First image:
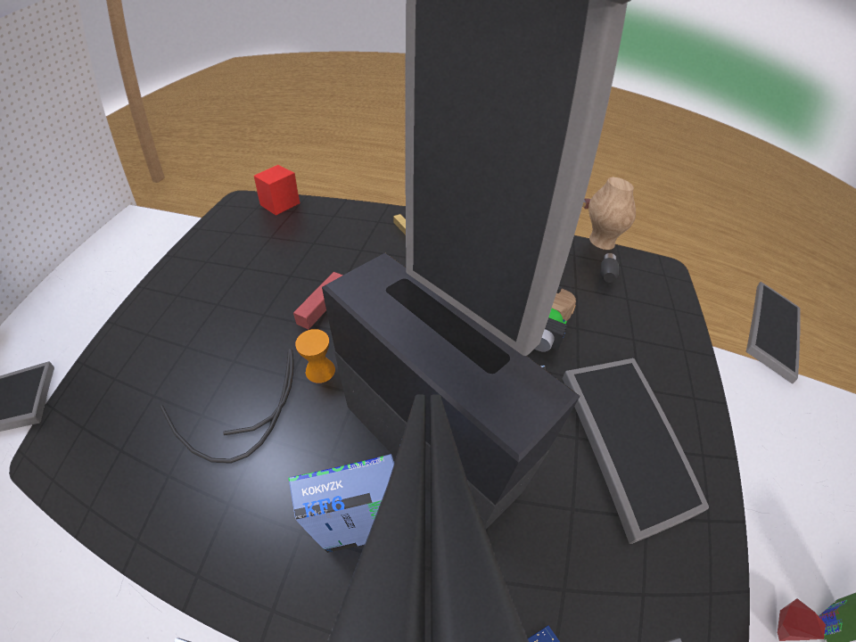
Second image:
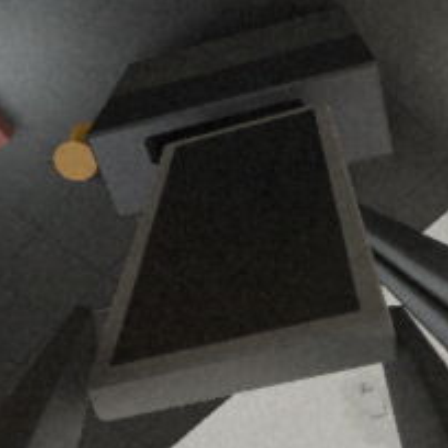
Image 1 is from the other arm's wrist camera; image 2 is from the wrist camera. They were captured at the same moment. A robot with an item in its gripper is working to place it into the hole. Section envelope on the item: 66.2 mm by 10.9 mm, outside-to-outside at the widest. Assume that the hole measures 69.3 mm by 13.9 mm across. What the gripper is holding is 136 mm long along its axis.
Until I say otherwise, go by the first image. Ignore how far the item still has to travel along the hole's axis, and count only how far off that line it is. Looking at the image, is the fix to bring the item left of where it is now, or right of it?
The fix is to bring it left.

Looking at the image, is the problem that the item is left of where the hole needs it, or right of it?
It's right of it.

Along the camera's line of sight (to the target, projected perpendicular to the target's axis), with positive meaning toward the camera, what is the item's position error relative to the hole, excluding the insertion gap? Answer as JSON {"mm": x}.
{"mm": 4.9}

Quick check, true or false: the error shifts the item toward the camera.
True

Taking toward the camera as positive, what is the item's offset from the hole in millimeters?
4.9 mm

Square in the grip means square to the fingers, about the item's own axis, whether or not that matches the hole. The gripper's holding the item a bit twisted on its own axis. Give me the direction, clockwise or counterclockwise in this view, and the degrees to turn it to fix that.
Clockwise, 17°

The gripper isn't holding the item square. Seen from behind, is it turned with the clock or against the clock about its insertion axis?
It's turned against the clock.
